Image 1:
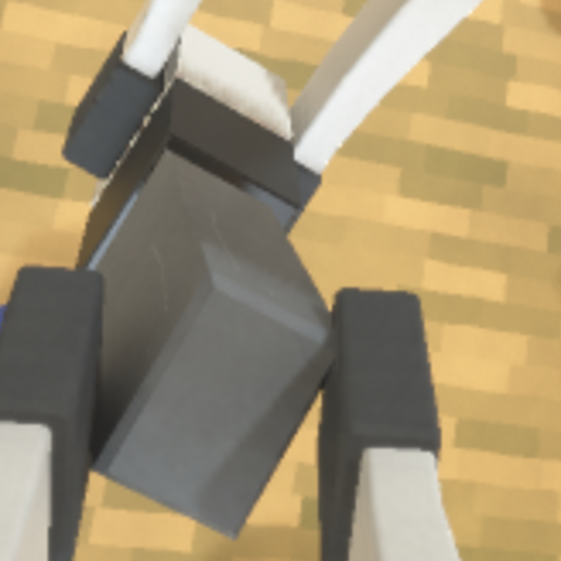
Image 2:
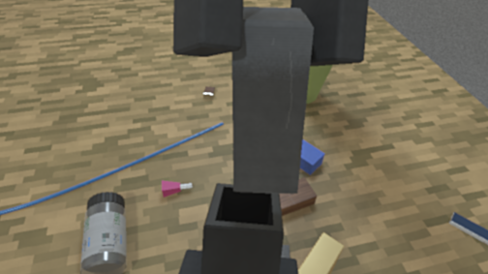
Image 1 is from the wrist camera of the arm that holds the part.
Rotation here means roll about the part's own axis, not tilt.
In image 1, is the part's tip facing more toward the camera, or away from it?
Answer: Away
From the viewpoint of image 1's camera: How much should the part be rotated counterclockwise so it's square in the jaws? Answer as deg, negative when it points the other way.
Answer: 27
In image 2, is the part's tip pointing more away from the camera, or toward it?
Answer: Away
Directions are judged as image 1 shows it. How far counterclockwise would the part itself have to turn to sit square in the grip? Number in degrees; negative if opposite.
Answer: 27
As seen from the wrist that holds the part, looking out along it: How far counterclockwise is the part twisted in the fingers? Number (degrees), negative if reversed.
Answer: -27
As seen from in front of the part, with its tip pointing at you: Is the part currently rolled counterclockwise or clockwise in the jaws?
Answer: Counterclockwise
